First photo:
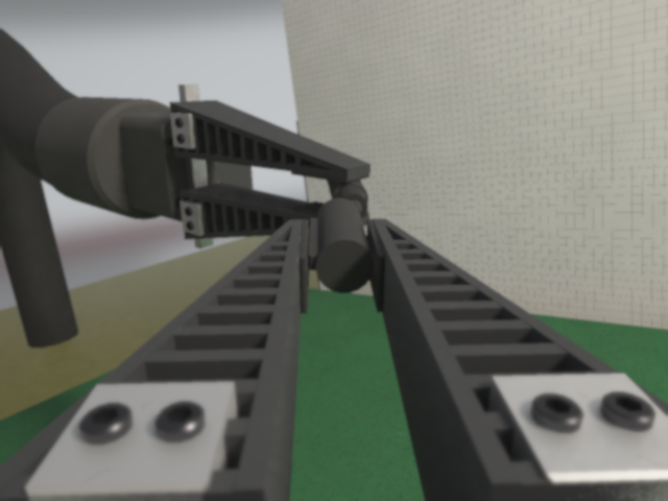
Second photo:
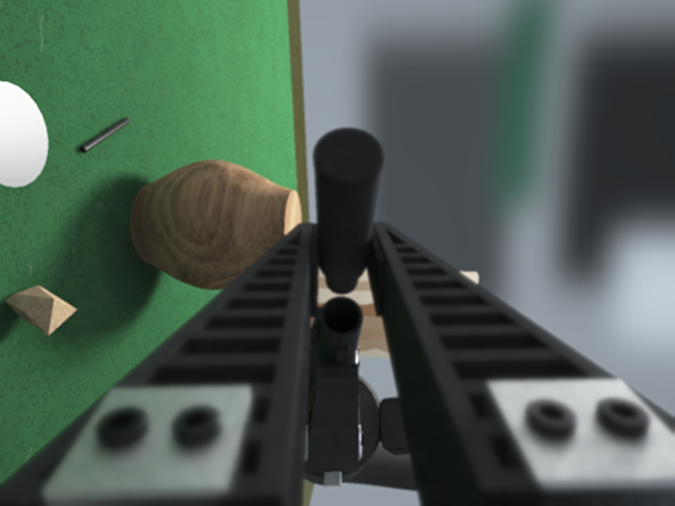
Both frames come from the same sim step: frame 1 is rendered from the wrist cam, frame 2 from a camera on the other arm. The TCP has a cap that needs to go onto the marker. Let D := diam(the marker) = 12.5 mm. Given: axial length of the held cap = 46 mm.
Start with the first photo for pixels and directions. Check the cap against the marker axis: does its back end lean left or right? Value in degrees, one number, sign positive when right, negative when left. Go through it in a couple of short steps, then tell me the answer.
Leading end at (338, 219)
30 mm back along its center line: (342, 247)
If it were straight, that would be at (345, 245)
The difference has a component of 3.9 px left
At about 3.28 px/mm, that's 3.9 / 3.28 = 1.2 mm
Its back end leans asin(1.2 / 30) = 2° that way, so its leading end points right
So: -2

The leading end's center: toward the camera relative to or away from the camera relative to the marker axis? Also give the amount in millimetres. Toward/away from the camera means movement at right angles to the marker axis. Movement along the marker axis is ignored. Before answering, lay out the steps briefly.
The first photo: leading end at (338, 219), marker at (356, 213)
The second photo: leading end at (341, 315), marker at (341, 289)
Let g be the gap along the axis, d the offset away from the first photo's camera, and s the offset to the right in the first photo
s ≈ -6.8 mm
In the first photo it looks -0.6 mm out along the axis: 0.28 g + 0.96 d + 0.06 s = -0.6
In the second photo it looks 9.4 mm out along the axis: 0.38 g - 0.22 d - 0.9 s = 9.4
Solving: g = 7.3 mm, d = -2.3 mm
So: toward, 2.3 mm

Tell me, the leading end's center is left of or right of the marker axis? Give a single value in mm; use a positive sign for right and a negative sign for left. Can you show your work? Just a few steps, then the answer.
Leading end at (338, 219), marker at (356, 213)
Gap along the axis ≈ 7.2 mm
Pushed straight on, it lands at (337, 214)
Its miss has a component of 18.2 px left
Scale that way ≈ 2.66 px/mm
Offset = 18.2 / 2.66 = 6.8 mm
So: -6.8
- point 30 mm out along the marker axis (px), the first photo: (366, 238)
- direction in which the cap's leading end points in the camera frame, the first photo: [-0.03, -0.35, 0.94]
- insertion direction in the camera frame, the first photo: [-0.06, -0.33, 0.94]
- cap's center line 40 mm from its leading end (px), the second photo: (337, 350)
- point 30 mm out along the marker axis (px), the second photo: (339, 318)
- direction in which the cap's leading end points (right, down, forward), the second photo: [0.03, -0.48, -0.88]
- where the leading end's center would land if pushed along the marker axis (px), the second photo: (341, 308)

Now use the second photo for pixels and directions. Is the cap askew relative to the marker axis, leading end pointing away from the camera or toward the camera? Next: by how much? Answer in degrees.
away, 2 degrees

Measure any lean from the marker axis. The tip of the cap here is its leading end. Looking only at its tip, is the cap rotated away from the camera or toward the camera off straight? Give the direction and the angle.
Away from the camera, 2°
